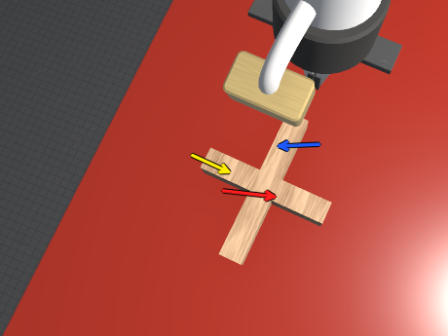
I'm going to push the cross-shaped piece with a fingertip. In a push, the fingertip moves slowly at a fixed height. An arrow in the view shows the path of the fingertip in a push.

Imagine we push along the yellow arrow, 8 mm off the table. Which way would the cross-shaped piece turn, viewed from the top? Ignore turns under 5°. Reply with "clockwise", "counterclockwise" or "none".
none
